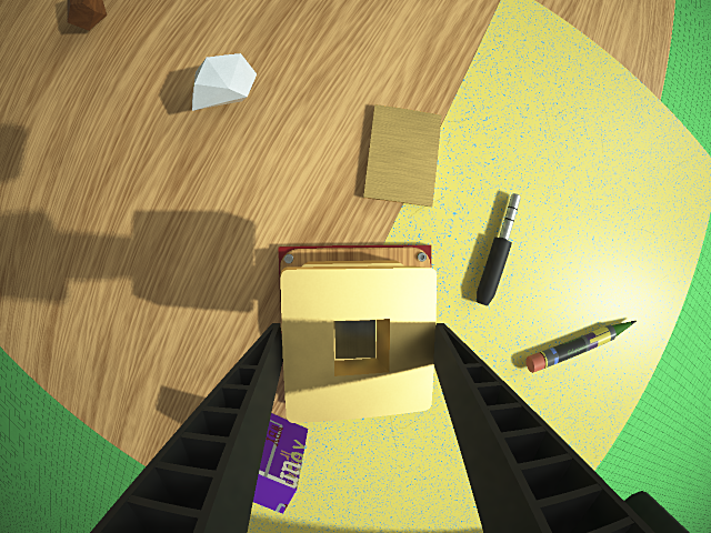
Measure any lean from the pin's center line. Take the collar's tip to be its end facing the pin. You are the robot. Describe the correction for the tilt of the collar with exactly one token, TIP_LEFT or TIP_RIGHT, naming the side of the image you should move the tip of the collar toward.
TIP_RIGHT

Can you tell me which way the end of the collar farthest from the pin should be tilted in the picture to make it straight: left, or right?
Left

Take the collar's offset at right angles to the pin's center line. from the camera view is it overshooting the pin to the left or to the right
to the left

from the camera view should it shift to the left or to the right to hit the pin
to the right

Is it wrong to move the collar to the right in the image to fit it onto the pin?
No

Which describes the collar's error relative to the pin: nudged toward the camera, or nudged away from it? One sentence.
It's nudged toward the camera.

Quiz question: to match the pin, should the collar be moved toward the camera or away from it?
Away from it

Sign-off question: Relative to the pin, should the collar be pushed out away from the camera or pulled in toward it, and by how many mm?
Out away from the camera, 3.7 mm

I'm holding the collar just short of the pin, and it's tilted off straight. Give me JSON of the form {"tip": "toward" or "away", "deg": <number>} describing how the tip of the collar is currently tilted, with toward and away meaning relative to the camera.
{"tip": "away", "deg": 2.4}

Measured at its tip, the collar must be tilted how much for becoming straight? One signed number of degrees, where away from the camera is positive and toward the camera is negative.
-2.4°
